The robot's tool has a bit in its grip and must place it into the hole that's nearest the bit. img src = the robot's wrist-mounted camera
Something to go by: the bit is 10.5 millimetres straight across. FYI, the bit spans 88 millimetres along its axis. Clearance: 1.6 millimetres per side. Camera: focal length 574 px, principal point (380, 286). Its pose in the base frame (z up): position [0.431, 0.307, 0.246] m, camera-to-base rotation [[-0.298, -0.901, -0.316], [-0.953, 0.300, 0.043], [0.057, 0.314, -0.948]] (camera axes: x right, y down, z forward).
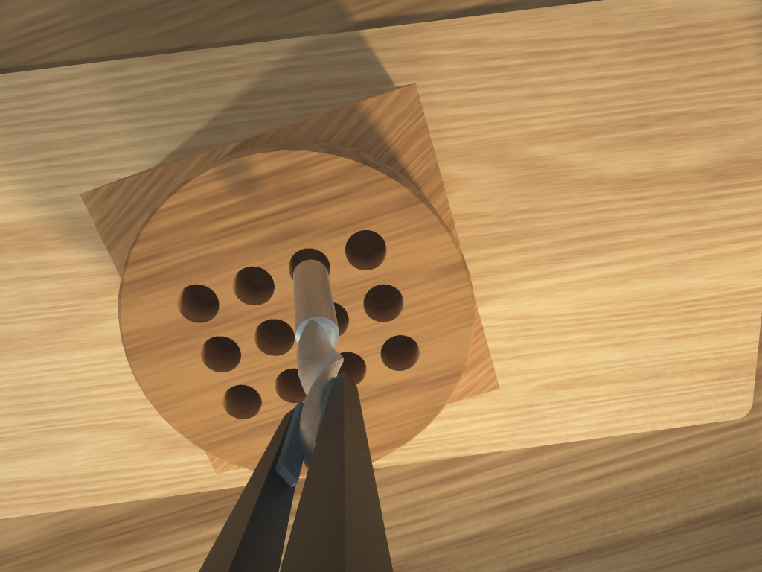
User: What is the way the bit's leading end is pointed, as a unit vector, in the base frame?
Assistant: [0.12, 0.06, -0.99]
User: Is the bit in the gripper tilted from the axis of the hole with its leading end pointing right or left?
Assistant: Left
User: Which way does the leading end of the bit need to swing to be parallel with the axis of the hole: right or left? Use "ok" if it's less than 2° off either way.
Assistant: Right
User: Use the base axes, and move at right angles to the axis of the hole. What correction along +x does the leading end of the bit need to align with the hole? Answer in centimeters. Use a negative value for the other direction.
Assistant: -0.20
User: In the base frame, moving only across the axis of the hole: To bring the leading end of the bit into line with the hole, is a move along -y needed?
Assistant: No
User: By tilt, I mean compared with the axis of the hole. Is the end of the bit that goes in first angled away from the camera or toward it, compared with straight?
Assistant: toward
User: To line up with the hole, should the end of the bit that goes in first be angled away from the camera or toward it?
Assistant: away
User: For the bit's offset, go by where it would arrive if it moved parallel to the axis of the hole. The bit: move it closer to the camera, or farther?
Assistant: Farther
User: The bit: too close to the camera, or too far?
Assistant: Too close
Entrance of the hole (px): (309, 268)
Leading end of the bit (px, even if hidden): (310, 274)
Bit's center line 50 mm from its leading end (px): (320, 360)
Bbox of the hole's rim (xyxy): [288, 248, 330, 288]
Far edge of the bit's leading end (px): (307, 287)
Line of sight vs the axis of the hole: 17°
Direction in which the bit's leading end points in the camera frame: [-0.15, -0.40, 0.90]
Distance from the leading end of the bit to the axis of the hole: 0.29 cm
